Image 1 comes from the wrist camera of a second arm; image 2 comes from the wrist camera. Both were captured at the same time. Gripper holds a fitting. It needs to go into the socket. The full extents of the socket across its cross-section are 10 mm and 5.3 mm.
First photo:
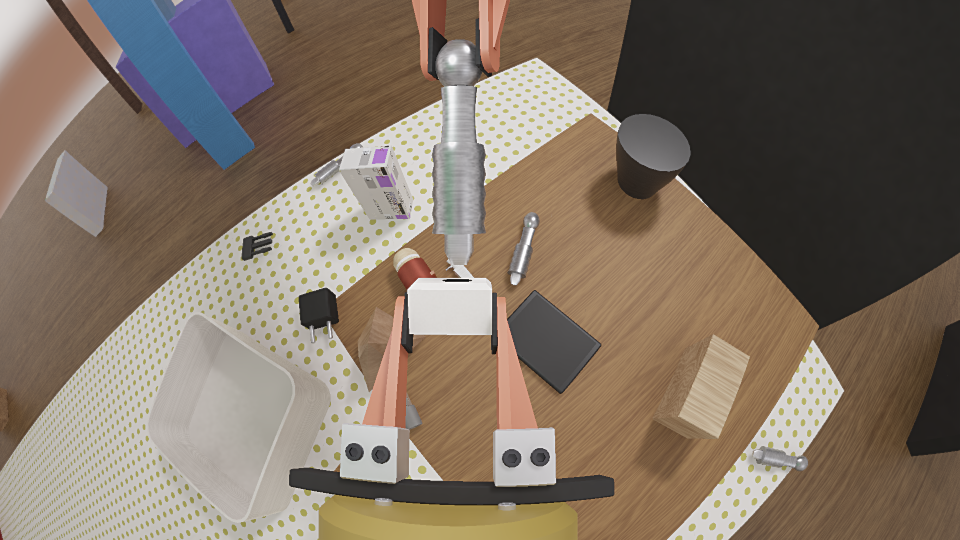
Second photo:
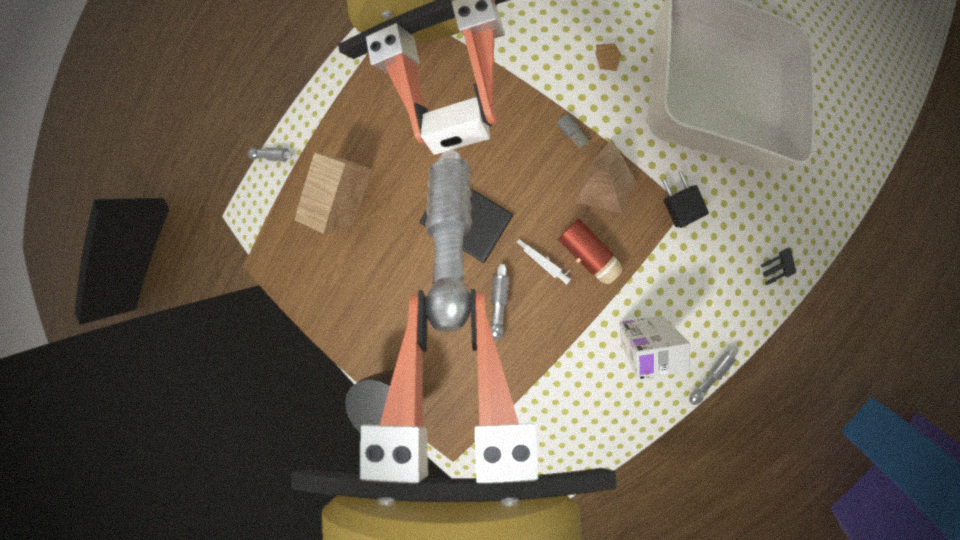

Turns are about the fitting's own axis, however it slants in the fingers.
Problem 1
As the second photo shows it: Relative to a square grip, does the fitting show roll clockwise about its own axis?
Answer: no
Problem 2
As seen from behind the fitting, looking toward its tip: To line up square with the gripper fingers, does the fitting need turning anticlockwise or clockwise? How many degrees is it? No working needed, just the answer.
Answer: 20° clockwise
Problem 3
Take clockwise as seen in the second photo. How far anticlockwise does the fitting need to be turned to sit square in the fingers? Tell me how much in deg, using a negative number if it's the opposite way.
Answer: -20
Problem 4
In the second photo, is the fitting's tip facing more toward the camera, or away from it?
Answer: away
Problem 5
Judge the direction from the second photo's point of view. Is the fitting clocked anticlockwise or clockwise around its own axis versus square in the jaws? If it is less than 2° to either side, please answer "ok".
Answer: anticlockwise
